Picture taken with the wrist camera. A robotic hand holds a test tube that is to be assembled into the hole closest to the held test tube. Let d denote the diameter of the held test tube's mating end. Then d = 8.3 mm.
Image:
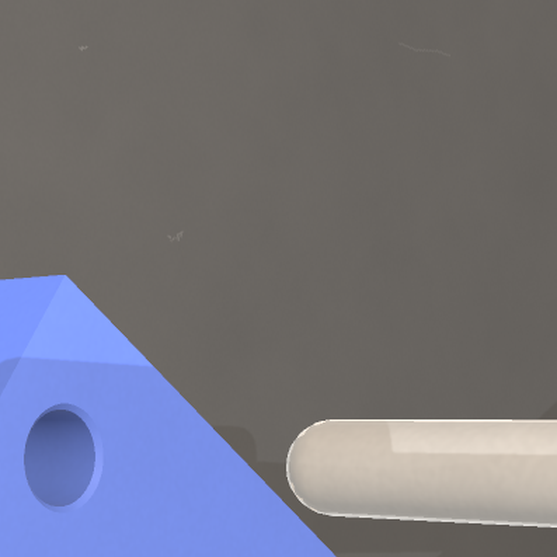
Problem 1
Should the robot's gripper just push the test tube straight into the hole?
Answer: Yes. It's lined up and straight, so push it straight in.
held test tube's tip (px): x=297, y=466
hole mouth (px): x=64, y=458
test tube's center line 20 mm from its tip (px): x=493, y=471
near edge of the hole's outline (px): x=28, y=457
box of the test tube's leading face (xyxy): [283, 445, 310, 488]
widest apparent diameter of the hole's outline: 97 px
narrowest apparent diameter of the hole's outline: 70 px
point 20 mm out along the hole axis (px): x=214, y=461
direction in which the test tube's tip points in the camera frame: [-0.73, 0.05, 0.68]
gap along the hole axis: 29.9 mm
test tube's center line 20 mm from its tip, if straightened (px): x=493, y=471
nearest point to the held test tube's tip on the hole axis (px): x=298, y=464
